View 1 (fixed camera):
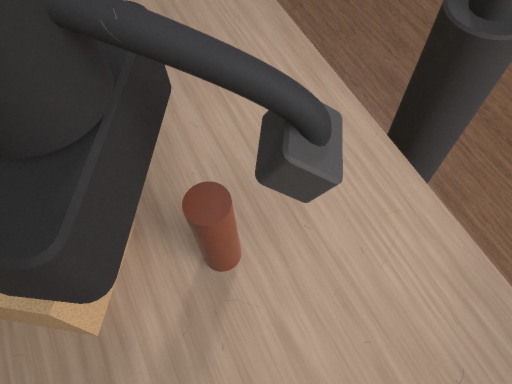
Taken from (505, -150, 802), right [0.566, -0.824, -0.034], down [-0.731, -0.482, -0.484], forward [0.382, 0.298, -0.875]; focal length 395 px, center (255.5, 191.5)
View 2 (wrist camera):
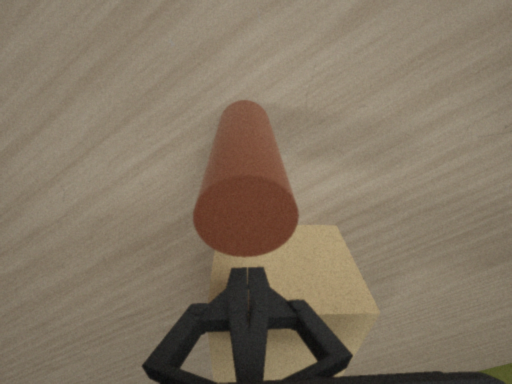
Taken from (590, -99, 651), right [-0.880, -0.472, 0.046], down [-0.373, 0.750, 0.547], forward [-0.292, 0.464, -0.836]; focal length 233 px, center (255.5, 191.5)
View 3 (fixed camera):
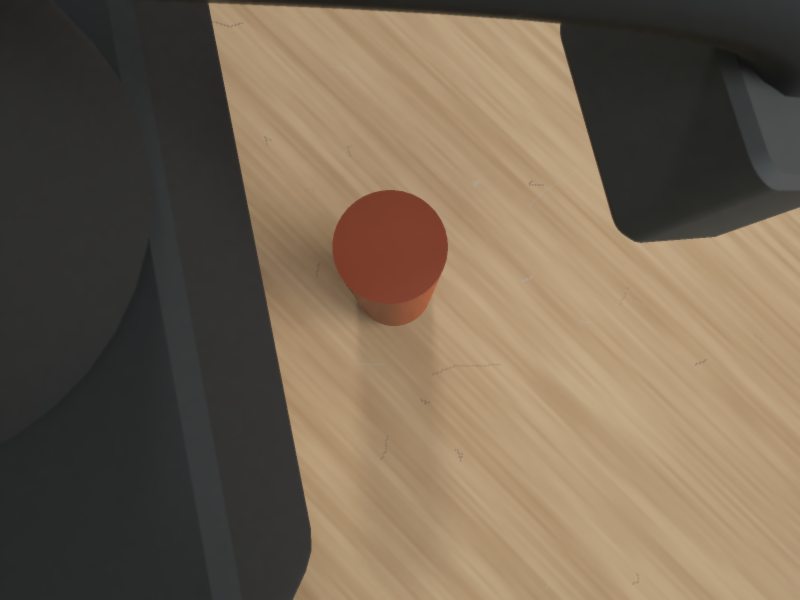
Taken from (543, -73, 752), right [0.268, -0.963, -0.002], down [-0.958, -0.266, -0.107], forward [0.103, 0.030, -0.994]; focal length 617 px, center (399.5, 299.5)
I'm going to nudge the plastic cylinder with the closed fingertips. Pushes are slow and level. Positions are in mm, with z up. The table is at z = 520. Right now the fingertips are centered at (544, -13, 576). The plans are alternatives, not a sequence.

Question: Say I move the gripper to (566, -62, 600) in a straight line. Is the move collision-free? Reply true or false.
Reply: false

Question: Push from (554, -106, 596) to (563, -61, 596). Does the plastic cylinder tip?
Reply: Yes.
